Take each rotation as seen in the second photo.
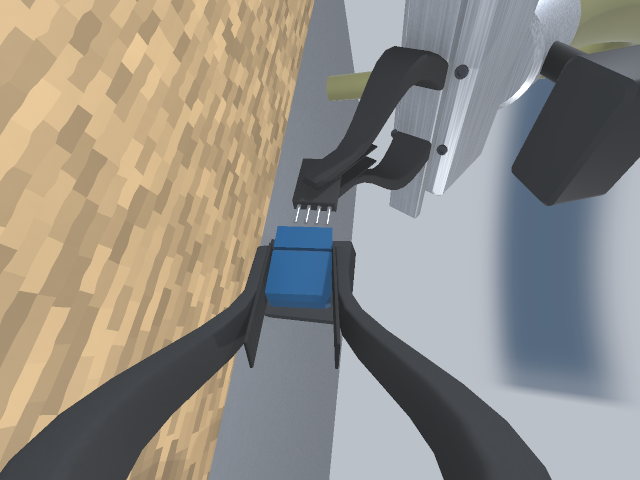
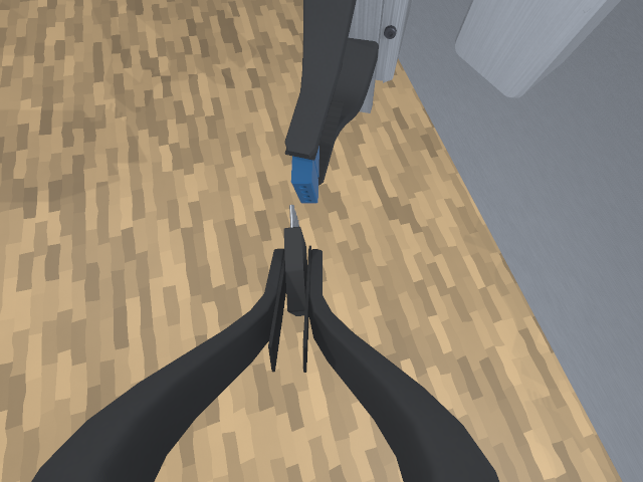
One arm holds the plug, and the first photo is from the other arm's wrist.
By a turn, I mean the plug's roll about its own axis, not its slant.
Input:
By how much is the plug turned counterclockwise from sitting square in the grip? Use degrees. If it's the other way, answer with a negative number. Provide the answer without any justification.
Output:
+4
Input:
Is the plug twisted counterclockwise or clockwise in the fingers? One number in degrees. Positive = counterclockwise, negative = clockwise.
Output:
+4
